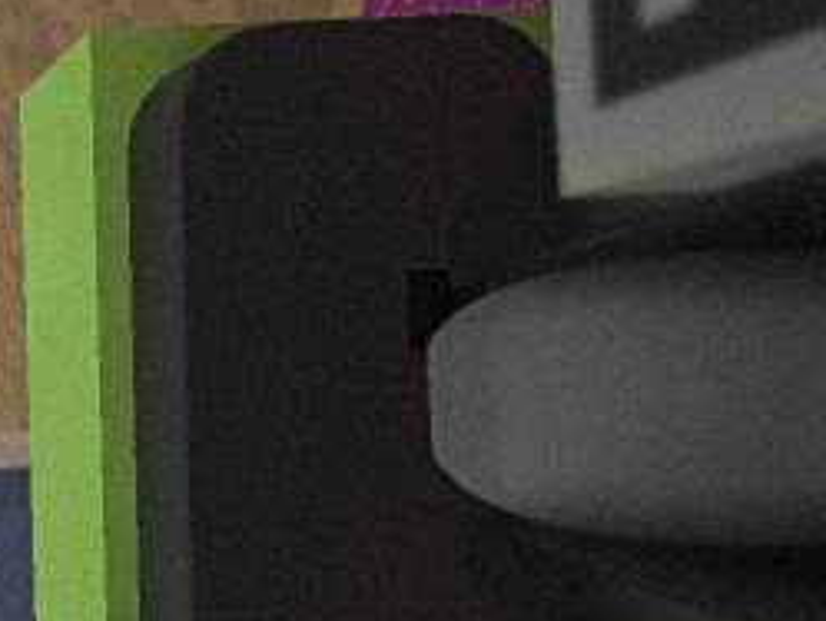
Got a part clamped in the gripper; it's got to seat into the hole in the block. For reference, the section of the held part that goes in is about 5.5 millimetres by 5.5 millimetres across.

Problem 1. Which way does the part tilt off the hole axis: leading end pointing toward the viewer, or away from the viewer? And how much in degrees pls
0°

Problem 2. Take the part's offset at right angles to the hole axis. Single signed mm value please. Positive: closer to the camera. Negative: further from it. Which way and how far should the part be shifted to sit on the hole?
-2.0

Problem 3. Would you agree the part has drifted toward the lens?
Yes

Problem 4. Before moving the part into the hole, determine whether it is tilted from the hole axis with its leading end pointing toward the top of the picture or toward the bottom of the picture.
Down

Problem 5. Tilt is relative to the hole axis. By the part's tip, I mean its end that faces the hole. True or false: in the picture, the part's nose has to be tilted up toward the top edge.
True

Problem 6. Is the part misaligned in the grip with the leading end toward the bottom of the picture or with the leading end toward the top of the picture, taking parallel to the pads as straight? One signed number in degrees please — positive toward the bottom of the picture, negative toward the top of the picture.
0

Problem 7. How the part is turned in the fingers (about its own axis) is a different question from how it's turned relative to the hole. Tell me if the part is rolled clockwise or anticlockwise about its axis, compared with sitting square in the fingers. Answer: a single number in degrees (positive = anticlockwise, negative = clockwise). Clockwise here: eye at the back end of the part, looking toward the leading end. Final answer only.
0

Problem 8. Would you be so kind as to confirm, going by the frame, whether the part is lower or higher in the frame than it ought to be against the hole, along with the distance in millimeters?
Lower, 6.4 mm

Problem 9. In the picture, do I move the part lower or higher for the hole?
Move it higher in the picture.
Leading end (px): (468, 397)
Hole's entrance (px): (450, 307)
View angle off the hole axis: 30°

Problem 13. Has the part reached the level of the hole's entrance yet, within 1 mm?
No
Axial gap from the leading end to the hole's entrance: 6.4 mm
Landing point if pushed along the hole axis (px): (416, 392)
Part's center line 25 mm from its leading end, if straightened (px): (792, 434)
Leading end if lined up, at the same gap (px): (505, 306)
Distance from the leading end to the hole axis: 6.7 mm
